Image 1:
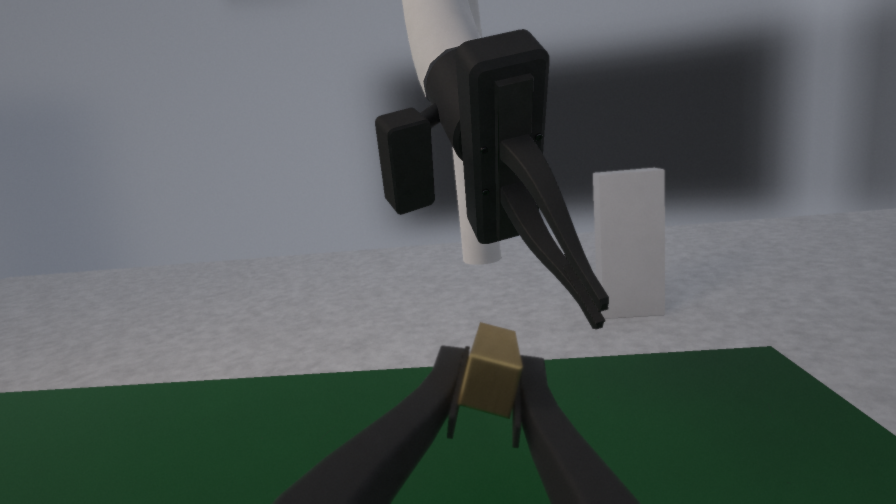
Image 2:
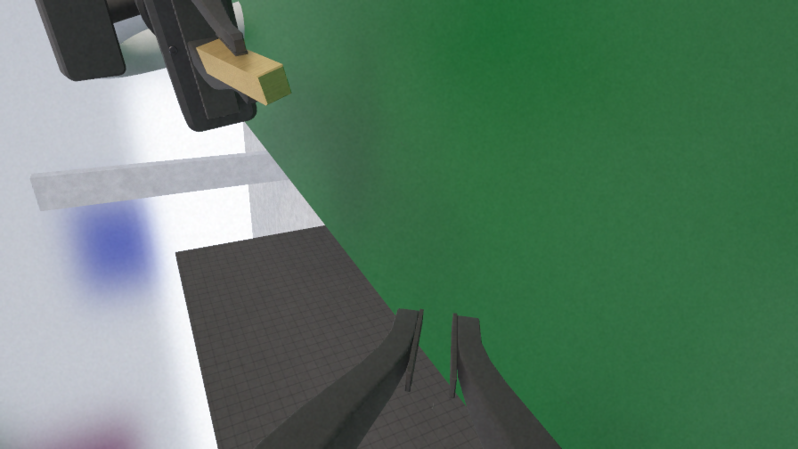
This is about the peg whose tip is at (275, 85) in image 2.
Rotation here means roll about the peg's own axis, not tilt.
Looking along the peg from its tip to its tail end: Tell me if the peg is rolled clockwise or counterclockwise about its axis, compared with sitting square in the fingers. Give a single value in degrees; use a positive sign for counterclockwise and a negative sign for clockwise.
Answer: 8
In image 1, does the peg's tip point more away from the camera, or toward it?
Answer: Away
